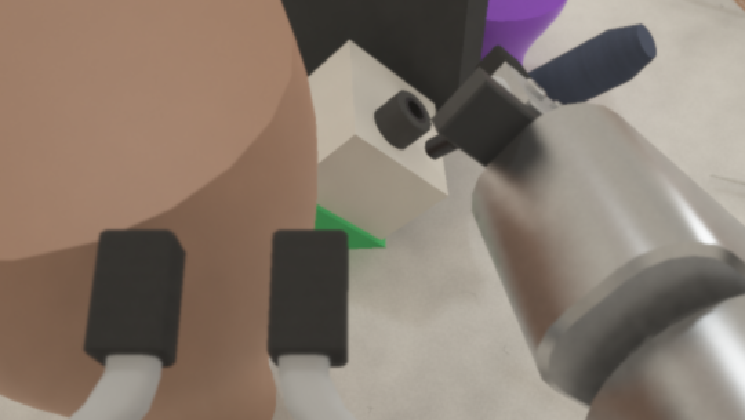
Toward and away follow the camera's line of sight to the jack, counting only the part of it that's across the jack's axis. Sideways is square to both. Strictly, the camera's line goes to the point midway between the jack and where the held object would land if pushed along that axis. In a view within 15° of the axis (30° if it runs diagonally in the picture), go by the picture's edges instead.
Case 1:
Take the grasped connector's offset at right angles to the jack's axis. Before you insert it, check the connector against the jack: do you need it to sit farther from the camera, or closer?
Farther
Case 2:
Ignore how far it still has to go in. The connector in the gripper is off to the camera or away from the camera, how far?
To the camera, 23 mm.
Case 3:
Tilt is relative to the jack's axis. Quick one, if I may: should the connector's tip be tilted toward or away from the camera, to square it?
Toward
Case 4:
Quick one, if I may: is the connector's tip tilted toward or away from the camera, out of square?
Away
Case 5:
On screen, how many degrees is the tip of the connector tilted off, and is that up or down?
6.8°, up
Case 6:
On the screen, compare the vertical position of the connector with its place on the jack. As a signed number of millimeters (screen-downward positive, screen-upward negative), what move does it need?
-12 mm
